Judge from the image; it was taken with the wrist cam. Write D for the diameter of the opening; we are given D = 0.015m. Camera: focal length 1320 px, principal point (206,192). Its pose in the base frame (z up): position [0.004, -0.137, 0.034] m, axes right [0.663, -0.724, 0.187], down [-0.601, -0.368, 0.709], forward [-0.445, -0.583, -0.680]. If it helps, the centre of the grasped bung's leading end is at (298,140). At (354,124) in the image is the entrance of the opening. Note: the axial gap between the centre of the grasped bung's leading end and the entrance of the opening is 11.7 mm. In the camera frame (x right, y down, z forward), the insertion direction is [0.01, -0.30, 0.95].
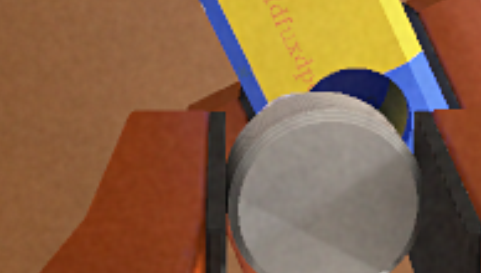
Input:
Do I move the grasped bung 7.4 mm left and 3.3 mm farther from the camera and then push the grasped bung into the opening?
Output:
No. That move goes the wrong way. Tilt the grasped bung's tail end 4 deg left, pivoting on its tip. Shift the grasped bung 7.4 mm right and 3.3 mm farther from the camera. Then slide it straight in.
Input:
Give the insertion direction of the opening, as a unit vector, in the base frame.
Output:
[-0.23, -0.45, -0.86]
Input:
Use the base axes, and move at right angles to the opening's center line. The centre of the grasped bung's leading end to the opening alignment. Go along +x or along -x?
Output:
+x
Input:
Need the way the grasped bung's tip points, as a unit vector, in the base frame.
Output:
[-0.27, -0.40, -0.87]
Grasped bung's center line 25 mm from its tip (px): (326,204)
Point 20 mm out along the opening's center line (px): (370,167)
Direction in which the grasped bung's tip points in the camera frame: [-0.05, -0.31, 0.95]
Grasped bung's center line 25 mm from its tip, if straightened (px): (310,204)
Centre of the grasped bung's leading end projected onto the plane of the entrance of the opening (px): (293,116)
